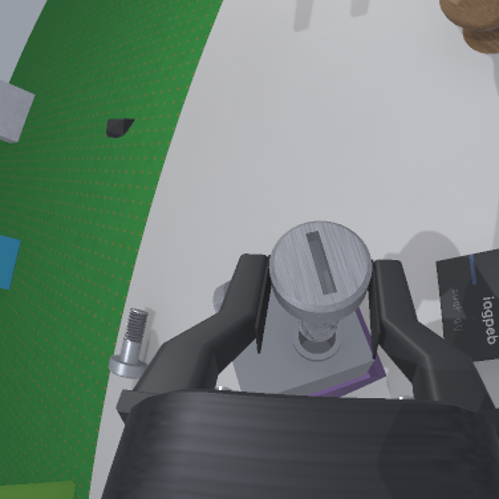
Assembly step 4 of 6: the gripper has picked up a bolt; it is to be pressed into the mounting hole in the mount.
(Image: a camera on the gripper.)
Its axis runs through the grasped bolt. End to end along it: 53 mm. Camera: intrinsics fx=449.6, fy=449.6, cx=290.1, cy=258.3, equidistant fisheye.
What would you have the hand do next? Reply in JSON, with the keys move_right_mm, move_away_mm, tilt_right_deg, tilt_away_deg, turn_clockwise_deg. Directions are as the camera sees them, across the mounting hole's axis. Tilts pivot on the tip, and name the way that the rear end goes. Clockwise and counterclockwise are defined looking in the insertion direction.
{"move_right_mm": 0.1, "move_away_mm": 0.0, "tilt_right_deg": 1, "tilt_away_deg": -2, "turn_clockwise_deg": 0}
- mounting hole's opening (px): (317, 335)
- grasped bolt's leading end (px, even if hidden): (318, 324)
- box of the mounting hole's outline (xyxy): [298, 318, 336, 353]
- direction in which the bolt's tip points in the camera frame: [0.04, 0.47, 0.88]
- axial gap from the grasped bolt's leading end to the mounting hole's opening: 16 mm
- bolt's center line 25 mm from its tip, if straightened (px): (319, 301)
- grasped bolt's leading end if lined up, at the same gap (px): (318, 324)
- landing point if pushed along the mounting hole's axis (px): (317, 335)
